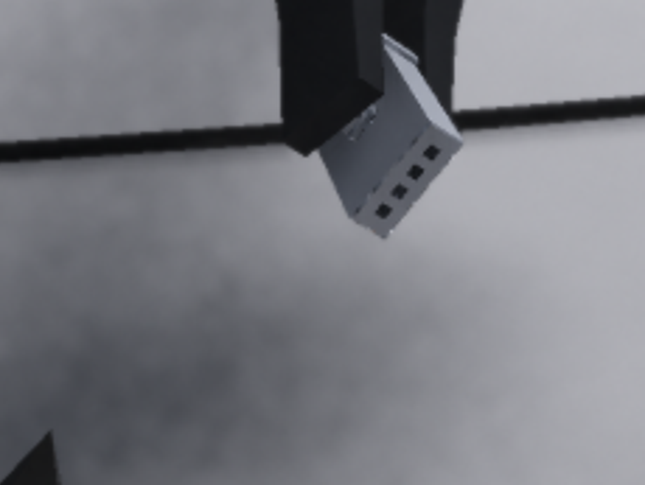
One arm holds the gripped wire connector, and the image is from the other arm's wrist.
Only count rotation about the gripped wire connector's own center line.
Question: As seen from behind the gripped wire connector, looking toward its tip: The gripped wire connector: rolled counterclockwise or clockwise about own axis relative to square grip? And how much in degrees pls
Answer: Clockwise, 2°

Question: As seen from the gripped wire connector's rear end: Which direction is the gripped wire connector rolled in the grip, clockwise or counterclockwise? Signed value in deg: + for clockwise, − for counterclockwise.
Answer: 2
